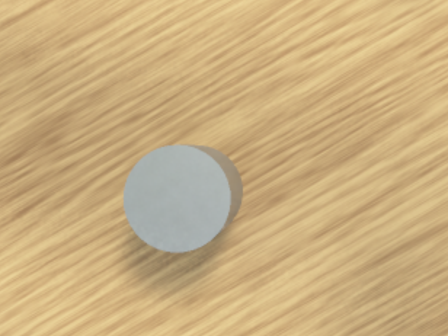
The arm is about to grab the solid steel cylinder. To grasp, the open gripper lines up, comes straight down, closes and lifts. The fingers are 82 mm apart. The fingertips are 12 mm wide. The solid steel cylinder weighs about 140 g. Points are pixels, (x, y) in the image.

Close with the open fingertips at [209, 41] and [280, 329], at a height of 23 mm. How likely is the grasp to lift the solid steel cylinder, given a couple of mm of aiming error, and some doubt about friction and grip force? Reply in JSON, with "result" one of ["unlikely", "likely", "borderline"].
{"result": "unlikely"}
